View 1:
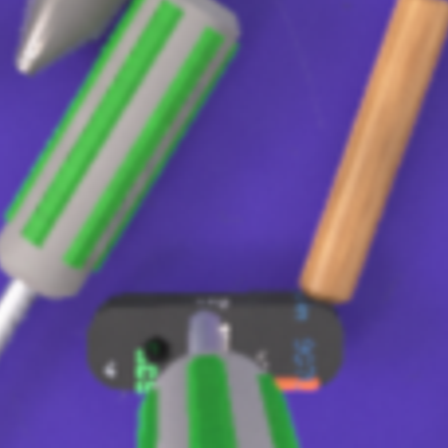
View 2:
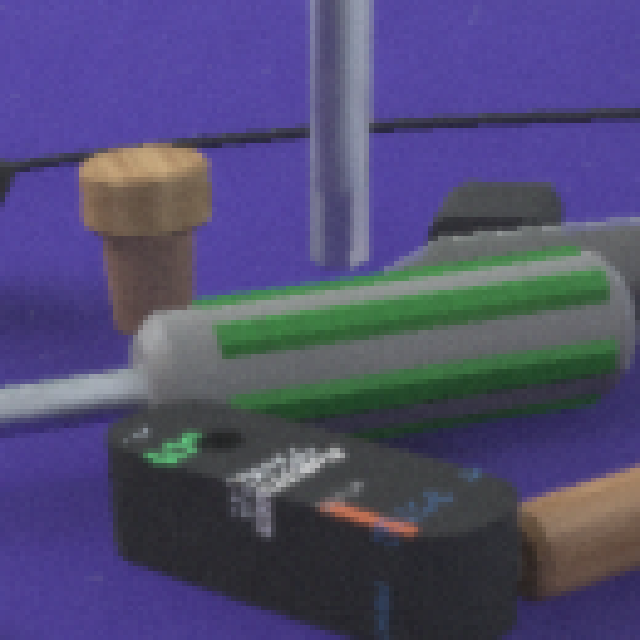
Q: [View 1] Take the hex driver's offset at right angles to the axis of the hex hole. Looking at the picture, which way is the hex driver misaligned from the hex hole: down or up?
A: Up
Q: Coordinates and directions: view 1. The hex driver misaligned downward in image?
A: No
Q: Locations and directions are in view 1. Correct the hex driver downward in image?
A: Yes
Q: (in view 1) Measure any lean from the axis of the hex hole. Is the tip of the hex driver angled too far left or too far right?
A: Too far left
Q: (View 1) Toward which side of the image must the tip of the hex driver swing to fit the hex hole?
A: Right
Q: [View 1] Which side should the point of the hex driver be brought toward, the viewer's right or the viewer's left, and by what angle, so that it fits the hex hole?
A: The viewer's right, 2°
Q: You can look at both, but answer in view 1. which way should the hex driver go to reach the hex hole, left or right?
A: left
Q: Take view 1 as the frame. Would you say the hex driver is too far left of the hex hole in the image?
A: No
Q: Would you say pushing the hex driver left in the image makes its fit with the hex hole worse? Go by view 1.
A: No
